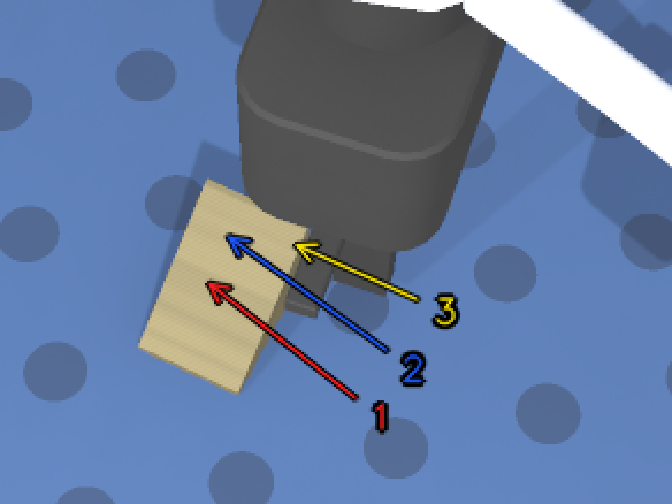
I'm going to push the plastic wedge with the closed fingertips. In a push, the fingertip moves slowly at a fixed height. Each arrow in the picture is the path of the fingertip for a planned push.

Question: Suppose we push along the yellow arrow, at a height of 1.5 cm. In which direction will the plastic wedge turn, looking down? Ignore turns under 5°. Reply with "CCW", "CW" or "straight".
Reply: CCW
